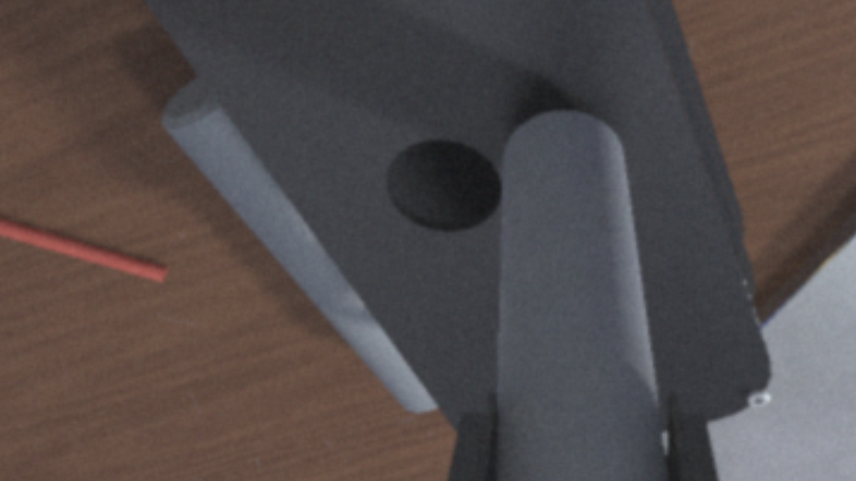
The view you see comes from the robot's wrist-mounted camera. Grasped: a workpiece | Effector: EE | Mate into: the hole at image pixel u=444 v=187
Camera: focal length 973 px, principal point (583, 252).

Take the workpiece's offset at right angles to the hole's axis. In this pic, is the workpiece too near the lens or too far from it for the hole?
Too near
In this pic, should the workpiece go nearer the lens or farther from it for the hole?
Farther
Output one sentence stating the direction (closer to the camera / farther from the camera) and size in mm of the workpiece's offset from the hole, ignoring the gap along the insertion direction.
The workpiece is 13.0 mm closer to the camera.
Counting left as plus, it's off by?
-21.3 mm
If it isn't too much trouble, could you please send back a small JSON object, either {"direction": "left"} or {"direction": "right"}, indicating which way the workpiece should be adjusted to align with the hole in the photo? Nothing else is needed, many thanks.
{"direction": "left"}
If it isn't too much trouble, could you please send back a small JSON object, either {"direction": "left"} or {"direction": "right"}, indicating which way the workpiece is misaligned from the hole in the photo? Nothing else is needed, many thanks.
{"direction": "right"}
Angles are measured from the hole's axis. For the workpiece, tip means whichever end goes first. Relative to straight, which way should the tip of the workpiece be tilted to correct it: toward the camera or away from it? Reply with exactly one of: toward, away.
toward
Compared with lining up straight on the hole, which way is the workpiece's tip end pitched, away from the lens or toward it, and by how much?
Away from the lens, 2°
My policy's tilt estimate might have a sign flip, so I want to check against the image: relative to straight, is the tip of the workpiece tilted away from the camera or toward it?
The tip is tilted away from the camera.
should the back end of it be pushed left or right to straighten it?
left
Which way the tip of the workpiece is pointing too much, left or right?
It points too much to the left.
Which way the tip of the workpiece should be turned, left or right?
It should be turned to the right.
